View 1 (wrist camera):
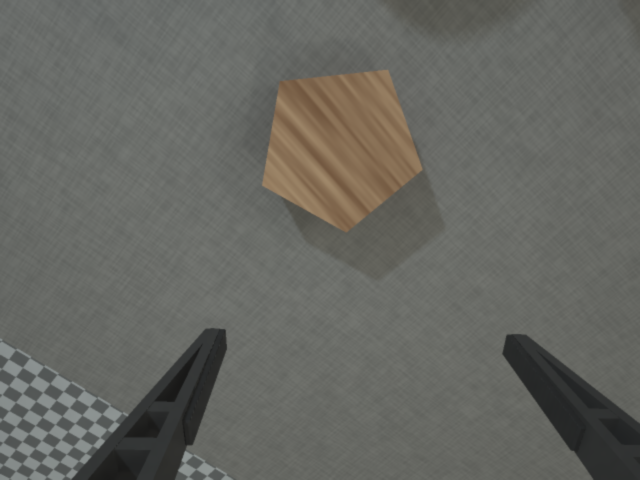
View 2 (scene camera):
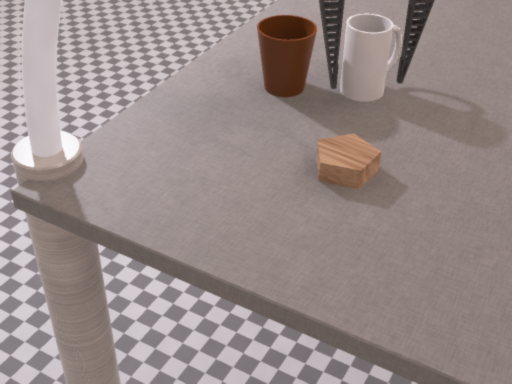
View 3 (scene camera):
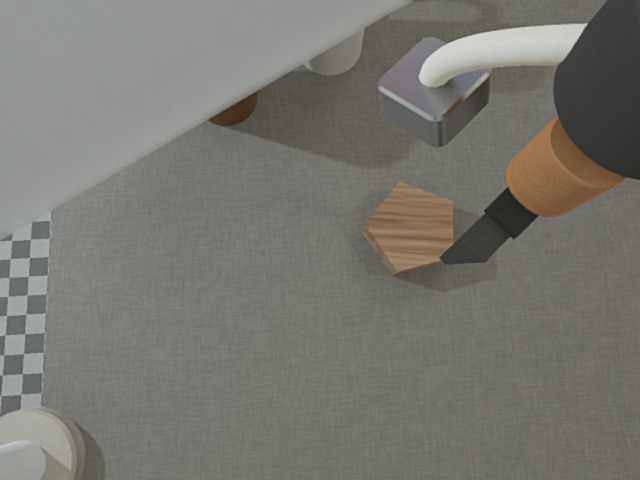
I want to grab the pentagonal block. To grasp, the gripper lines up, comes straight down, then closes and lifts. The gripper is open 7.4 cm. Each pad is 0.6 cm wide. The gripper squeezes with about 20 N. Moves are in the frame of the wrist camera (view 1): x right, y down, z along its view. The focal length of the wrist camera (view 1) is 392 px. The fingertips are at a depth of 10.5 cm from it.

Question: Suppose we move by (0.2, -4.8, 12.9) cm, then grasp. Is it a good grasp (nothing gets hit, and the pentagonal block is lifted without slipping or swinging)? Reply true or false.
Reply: false

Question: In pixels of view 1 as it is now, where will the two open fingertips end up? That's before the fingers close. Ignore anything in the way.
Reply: (282, 202) and (406, 205)

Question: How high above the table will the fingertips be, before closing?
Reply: 0.8 cm
